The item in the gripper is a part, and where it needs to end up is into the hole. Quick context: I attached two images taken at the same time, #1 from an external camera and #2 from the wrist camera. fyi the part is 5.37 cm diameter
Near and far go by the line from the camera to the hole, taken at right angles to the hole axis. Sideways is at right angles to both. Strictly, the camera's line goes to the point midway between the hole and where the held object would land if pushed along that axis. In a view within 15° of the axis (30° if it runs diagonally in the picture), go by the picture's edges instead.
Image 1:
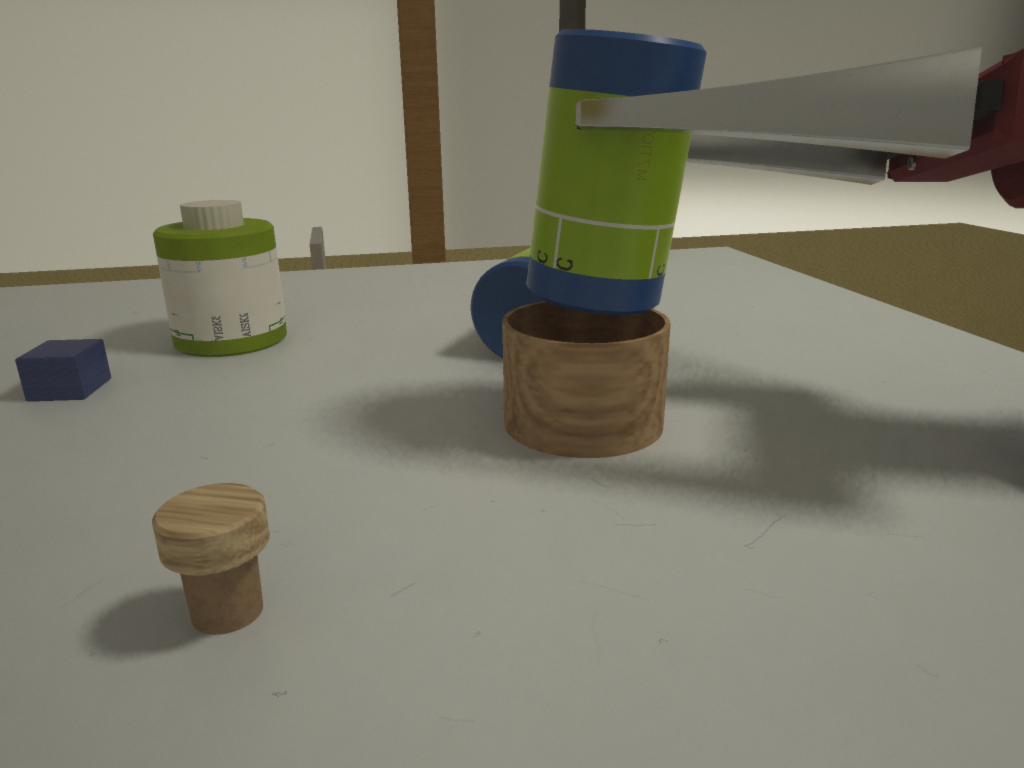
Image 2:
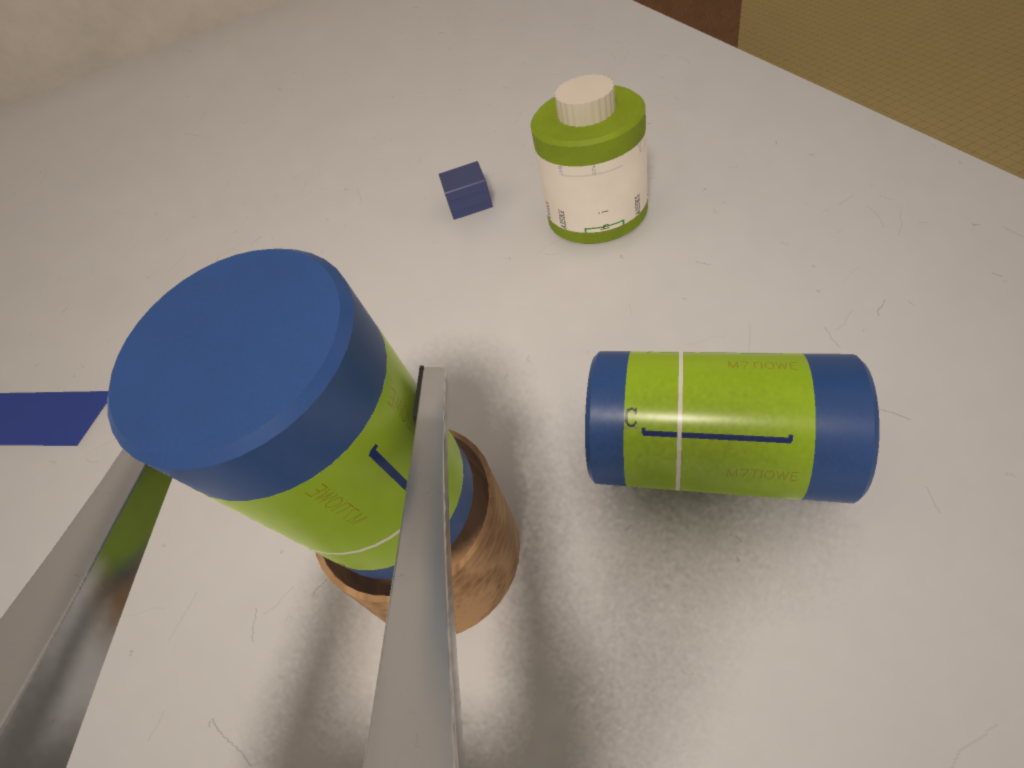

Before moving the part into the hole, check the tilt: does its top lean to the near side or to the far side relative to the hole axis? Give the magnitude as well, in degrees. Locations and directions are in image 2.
Near side, 5 degrees
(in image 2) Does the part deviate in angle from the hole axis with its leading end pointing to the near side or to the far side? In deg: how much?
Far side, 5 degrees
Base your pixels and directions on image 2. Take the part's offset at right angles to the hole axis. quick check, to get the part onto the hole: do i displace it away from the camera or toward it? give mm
away from the camera, 3.2 mm
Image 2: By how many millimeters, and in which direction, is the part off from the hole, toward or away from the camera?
3.2 mm toward the camera
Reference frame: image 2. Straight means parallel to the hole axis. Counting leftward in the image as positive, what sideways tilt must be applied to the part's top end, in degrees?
-4°
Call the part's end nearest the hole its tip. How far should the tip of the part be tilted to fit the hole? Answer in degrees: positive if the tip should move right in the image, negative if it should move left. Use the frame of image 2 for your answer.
-4°
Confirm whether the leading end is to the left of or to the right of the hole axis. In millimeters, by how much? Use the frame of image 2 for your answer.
Right, 0.3 mm
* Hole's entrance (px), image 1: (585, 319)
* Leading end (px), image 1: (592, 295)
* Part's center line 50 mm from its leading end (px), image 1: (611, 167)
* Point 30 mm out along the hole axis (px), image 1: (587, 245)
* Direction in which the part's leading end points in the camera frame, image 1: [-0.10, 0.92, 0.38]
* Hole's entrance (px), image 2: (402, 504)
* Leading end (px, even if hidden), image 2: (398, 498)
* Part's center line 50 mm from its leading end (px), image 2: (328, 435)
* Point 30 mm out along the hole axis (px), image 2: (369, 463)
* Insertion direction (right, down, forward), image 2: [0.20, 0.61, 0.76]
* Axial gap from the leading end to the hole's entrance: 9.2 mm
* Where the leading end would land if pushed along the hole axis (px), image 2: (408, 510)
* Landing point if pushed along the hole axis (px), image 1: (591, 318)
